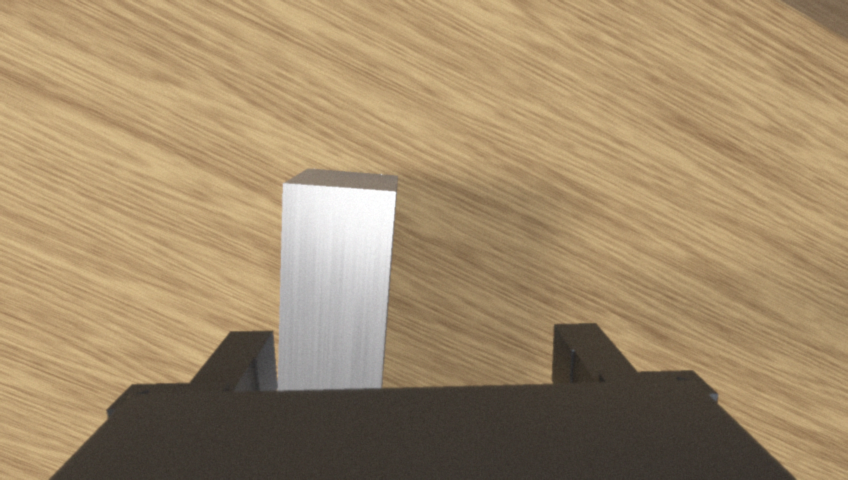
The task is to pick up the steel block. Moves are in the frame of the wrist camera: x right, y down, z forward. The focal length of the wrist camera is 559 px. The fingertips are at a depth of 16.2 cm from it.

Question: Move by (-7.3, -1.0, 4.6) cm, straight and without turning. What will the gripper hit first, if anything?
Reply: The steel block

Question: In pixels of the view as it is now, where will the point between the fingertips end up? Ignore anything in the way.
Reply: (219, 304)

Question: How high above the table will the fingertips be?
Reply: 3.2 cm

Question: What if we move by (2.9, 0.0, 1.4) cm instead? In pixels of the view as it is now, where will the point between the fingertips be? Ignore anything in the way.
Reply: (509, 347)

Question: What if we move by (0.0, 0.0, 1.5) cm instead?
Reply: (415, 345)

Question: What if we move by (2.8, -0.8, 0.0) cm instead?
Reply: (511, 326)

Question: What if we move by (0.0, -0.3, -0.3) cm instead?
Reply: (414, 346)

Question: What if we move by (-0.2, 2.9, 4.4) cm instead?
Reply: (411, 410)

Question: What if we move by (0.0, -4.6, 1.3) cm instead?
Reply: (415, 198)

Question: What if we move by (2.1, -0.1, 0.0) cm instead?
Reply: (485, 352)
